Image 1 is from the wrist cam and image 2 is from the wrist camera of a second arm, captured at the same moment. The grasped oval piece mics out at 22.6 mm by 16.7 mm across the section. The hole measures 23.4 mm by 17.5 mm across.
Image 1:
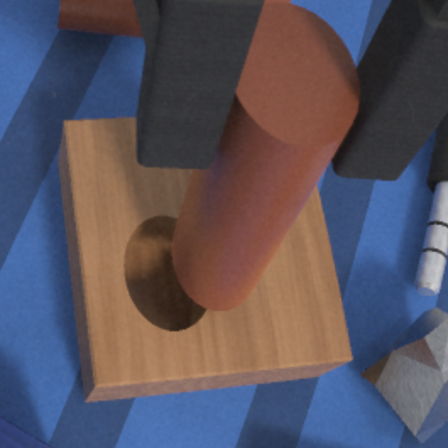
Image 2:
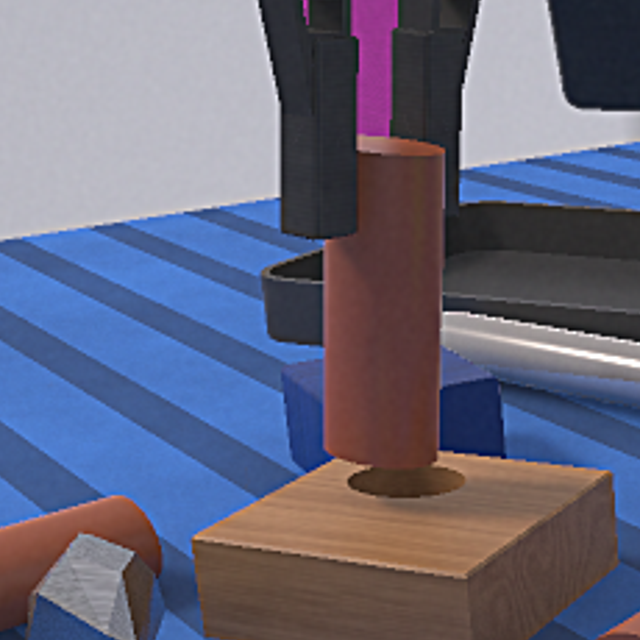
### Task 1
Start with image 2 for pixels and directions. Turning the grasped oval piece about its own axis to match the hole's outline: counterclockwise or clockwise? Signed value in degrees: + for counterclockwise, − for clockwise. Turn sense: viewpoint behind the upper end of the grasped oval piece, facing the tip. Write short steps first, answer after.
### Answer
Across its tip, its midline runs from (334, 437) to (429, 464)
Matched to the hole, that would run from (328, 439) to (434, 462)
So it's rolled about 8° clockwise
So: 8

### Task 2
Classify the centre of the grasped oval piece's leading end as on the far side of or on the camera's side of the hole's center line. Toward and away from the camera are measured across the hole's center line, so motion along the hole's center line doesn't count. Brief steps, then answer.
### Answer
Image 2: tip at (381, 451), hole at (406, 480)
Image 1: tip at (216, 253), hole at (168, 272)
Let g be the gap along the axis, d the offset away from image 2's camera, and s the offset to the right in image 2
s ≈ -4.0 mm
In image 2 it looks 5.7 mm out along the axis: 0.94 g + 0.33 d = 5.7
In image 1 it looks 7.7 mm out along the axis: 0.37 g - 0.9 d + 0.25 s = 7.7
Solving: g = 8.3 mm, d = -6.3 mm
So: Camera's side

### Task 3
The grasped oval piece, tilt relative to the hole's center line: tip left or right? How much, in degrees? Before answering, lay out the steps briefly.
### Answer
Tip at (381, 451)
50 mm back along its center line: (384, 174)
If it were straight, that would be at (351, 175)
The difference has a component of 32.8 px right
At about 5.98 px/mm, that's 32.8 / 5.98 = 5.5 mm
Its upper end leans asin(5.5 / 50) = 6° that way, so its tip points left
So: Left, 6 degrees
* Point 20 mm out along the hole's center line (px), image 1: (192, 235)
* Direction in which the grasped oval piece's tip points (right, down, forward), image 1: [-0.02, 0.35, 0.94]
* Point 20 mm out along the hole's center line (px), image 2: (395, 377)
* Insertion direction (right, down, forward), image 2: [0.03, 0.94, 0.33]
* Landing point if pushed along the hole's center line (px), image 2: (385, 494)
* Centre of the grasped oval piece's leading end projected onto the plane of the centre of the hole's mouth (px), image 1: (205, 267)

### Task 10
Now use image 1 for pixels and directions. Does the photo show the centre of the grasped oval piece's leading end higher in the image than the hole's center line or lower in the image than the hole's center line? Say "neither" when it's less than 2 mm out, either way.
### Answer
neither

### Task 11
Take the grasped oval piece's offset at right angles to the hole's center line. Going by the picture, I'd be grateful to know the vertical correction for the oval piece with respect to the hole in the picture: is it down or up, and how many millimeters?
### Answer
Down, 1.2 mm

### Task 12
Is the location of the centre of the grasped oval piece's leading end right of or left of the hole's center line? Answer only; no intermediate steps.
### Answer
Right
